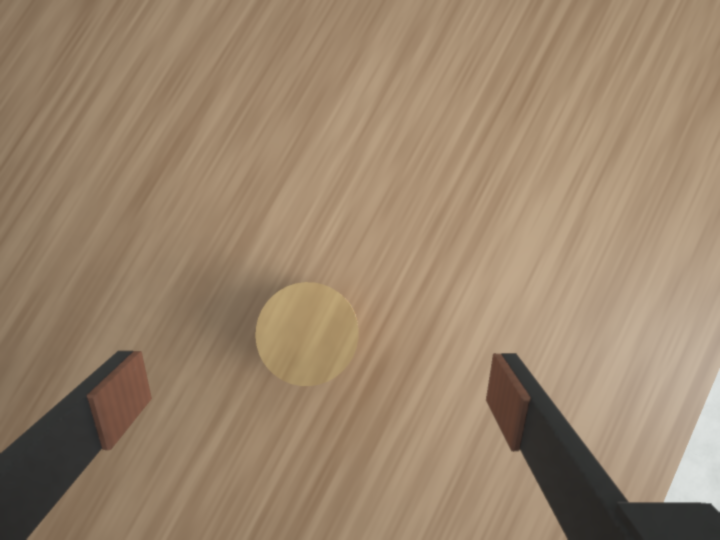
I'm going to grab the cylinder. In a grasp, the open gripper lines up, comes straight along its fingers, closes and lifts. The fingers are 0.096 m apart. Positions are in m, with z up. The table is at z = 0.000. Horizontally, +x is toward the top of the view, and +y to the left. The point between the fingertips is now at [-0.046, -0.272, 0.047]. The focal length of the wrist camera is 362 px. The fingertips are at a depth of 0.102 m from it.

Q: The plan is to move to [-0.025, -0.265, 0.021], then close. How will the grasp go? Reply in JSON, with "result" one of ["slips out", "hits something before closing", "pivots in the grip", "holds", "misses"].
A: {"result": "holds"}

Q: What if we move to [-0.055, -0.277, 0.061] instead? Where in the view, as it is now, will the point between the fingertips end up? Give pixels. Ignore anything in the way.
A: [333, 422]

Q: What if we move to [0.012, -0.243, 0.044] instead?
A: [224, 177]

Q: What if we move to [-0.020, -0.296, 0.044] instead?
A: [401, 282]

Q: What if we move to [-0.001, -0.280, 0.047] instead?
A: [345, 219]
